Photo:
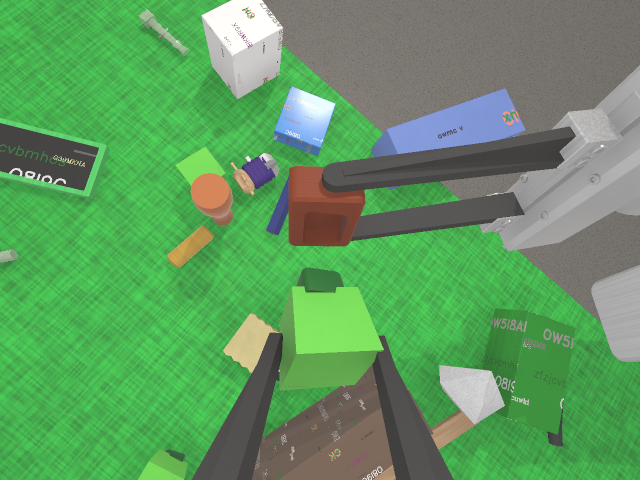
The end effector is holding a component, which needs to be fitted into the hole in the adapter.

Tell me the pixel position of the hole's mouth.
(323, 229)
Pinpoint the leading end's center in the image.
(314, 288)
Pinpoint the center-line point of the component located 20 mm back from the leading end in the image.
(321, 329)
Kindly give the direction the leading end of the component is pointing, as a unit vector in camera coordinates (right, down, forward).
[-0.16, -0.73, 0.66]
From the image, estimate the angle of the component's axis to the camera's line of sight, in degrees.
56
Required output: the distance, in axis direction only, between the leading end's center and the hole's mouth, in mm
25.1
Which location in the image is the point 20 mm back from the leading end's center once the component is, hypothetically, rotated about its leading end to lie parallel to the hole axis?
(314, 334)
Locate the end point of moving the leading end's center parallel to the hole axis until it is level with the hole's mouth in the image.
(313, 238)
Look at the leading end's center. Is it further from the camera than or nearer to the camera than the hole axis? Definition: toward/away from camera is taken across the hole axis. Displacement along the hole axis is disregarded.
further
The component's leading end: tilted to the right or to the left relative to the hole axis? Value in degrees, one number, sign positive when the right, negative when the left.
-8
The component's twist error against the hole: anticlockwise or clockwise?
The twist error is clockwise.
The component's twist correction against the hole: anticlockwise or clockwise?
The twist correction is anticlockwise.
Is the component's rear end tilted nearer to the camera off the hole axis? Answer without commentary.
yes
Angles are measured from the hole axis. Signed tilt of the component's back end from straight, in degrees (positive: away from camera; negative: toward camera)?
-17°
